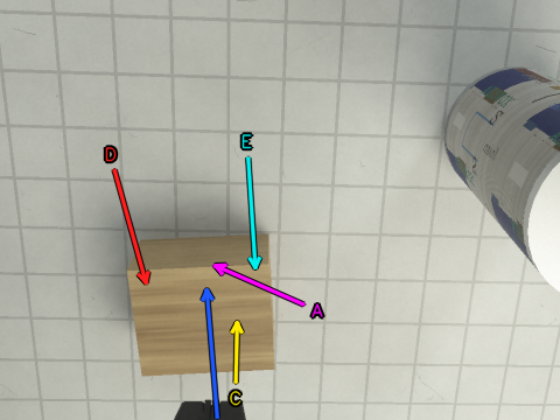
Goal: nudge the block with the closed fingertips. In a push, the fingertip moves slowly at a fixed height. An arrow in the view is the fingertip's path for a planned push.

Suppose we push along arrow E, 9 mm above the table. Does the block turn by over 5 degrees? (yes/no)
yes
